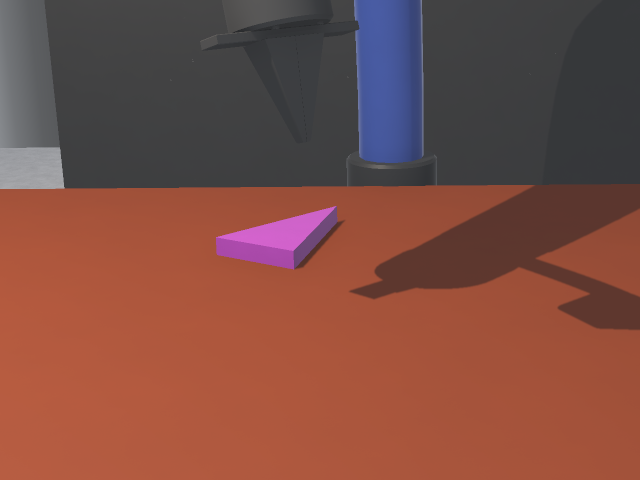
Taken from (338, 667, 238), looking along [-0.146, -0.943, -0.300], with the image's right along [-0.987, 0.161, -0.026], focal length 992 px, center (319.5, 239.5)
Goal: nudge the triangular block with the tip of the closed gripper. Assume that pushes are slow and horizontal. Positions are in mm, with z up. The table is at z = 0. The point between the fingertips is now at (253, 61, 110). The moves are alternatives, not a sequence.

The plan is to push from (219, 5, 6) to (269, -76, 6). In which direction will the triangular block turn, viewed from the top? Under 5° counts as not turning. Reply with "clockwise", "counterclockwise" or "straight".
clockwise

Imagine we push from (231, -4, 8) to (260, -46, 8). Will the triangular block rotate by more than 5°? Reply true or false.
true

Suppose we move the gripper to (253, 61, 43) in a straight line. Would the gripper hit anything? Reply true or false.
false

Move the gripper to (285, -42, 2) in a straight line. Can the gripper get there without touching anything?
No

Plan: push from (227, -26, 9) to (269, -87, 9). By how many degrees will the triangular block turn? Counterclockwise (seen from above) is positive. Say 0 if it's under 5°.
-40

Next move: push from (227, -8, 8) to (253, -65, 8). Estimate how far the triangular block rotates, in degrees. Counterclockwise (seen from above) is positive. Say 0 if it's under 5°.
-22

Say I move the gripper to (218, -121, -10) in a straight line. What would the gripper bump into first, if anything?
The triangular block

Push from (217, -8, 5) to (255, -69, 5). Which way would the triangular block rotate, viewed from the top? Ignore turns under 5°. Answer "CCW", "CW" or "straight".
CW
